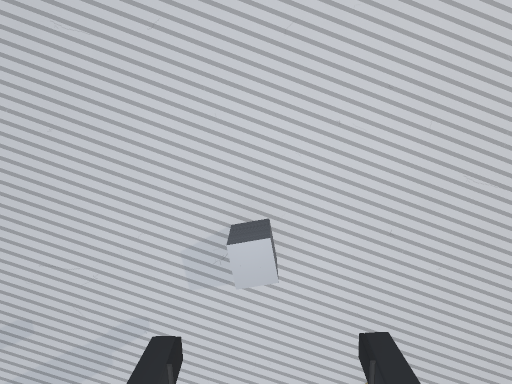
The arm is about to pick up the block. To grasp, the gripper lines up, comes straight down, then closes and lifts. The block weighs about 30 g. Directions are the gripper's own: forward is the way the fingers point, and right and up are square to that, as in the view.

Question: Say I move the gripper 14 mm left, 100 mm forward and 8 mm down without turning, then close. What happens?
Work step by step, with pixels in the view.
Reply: Open fingertips: [191, 260] and [297, 258]
Their height above the table: 36 mm
Way in: clear.
The fingers overlap it by 3 mm from their tips.
Width at the pads: 28 mm
Once gripped, the pads press on it about 5° from head-on.
Weight: about 30 g
Center of mass: [253, 252], 2 mm horizontally from the middle of where it's gripped
The pads can hold that.
Answer: It's held firmly, and lifts cleanly.

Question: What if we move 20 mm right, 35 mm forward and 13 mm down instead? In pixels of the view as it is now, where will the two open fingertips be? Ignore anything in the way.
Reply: [240, 324] and [383, 321]

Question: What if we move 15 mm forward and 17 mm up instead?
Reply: [186, 288] and [350, 285]
